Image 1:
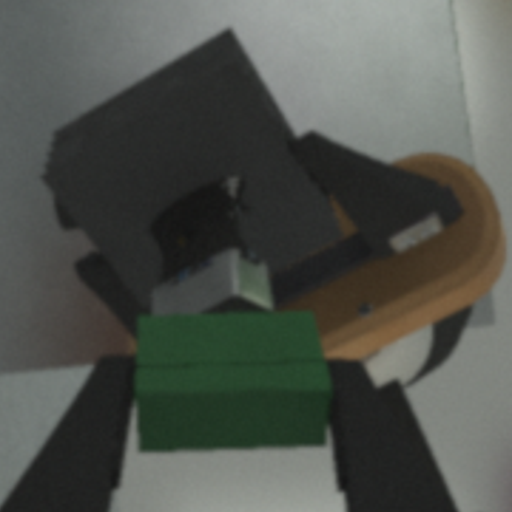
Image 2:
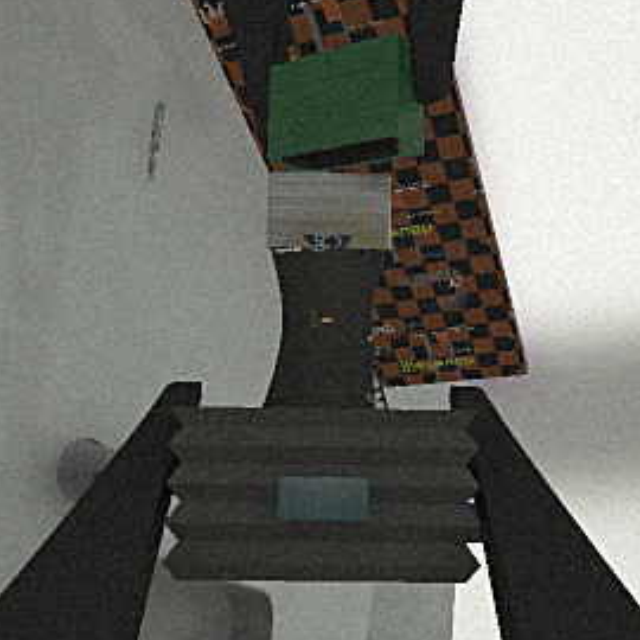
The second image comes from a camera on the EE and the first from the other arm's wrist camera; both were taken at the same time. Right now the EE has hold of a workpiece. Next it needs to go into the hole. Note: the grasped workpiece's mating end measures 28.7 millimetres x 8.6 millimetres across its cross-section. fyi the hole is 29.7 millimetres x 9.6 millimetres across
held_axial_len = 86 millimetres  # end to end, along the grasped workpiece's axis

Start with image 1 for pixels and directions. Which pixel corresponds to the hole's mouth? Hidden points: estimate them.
[226, 342]
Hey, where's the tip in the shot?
[204, 328]
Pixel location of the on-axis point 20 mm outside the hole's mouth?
[220, 289]
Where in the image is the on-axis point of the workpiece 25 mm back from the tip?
[200, 266]
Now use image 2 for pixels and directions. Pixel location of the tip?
[330, 178]
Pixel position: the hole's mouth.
[344, 156]
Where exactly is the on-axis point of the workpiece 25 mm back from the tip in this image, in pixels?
[328, 281]
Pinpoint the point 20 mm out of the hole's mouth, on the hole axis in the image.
[343, 238]
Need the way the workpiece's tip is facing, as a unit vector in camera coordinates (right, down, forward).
[0.01, -0.99, 0.17]
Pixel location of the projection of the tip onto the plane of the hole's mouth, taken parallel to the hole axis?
[330, 159]
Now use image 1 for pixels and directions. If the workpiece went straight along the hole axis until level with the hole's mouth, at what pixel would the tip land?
[205, 342]
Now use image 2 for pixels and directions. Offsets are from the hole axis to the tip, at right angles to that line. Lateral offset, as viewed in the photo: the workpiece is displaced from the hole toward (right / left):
Left
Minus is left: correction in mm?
3.4 mm
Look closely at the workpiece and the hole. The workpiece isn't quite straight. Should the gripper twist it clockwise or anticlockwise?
anticlockwise
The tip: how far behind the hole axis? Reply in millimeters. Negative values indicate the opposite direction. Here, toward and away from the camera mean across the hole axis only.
2.3
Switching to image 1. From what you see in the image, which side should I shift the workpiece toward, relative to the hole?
The right
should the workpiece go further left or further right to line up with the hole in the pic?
further right
